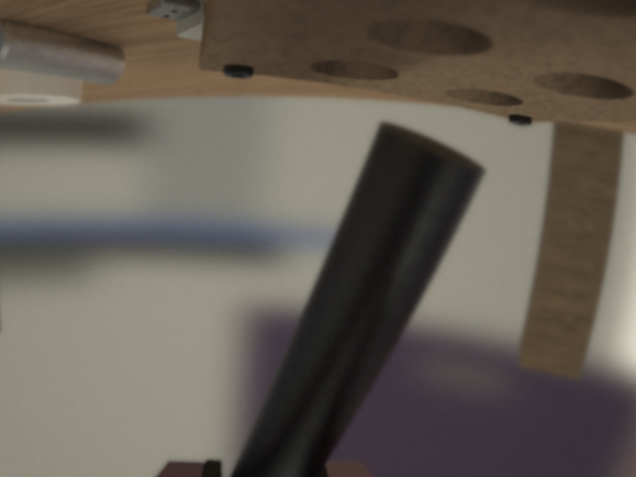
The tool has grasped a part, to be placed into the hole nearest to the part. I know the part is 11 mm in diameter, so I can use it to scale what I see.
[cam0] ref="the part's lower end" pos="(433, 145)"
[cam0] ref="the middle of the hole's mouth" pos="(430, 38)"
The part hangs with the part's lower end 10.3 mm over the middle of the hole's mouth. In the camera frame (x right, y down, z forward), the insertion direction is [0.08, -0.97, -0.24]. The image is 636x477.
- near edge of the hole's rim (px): (430, 19)
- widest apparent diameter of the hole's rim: 126 px
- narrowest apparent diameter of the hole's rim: 34 px
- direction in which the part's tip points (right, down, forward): [0.30, -0.82, -0.48]
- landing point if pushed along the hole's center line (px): (441, 41)
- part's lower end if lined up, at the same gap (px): (422, 143)

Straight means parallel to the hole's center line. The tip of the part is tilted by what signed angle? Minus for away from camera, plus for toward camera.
+11°

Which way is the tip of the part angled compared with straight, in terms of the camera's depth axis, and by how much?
Toward the camera, 11°

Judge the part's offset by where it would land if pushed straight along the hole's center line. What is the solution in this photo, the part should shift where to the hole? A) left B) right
A

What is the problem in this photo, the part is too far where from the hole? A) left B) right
B
